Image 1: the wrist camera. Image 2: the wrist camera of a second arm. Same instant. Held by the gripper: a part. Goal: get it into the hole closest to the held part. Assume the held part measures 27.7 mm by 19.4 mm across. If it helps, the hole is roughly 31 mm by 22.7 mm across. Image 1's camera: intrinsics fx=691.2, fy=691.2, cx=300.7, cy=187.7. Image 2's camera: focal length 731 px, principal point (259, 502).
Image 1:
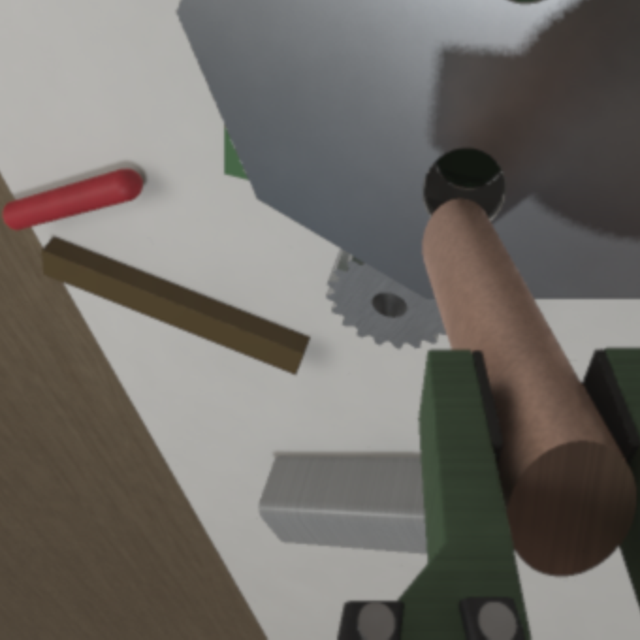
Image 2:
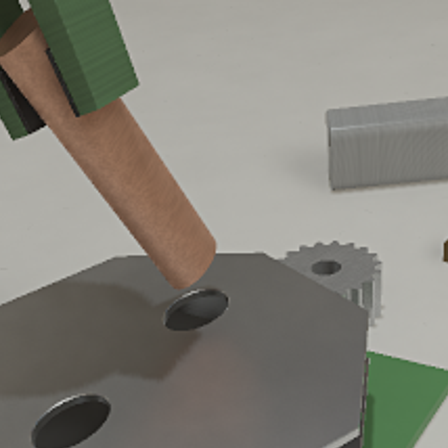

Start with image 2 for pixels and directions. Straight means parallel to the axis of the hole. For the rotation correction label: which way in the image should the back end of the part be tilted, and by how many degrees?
Right, 22.9°

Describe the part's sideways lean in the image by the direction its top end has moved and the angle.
Left, 22.9°

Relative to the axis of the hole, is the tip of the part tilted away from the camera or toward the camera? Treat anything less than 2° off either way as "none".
away

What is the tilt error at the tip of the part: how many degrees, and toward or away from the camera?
5.9° away from the camera

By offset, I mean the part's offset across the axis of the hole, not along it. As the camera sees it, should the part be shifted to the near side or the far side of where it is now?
the near side

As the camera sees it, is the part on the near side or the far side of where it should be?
the far side

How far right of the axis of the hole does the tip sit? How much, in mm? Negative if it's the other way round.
2.1

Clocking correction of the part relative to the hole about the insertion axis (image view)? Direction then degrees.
CW 8.5 deg

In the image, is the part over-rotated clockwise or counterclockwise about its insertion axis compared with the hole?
counterclockwise
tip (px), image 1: (457, 244)
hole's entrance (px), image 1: (463, 191)
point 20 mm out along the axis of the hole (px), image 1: (454, 237)
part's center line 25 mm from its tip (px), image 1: (476, 290)
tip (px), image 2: (193, 262)
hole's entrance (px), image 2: (196, 309)
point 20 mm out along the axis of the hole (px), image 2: (187, 261)
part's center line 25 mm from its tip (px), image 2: (155, 210)
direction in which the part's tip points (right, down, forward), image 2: [0.46, 0.50, 0.73]
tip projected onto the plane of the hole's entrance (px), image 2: (200, 301)
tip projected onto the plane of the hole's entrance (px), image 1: (464, 206)
